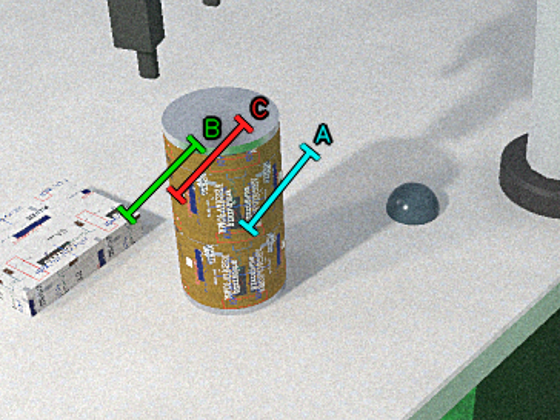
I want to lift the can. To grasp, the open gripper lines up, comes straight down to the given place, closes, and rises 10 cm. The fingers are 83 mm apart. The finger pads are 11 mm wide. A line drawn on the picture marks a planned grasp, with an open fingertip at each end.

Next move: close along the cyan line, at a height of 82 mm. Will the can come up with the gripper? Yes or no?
No
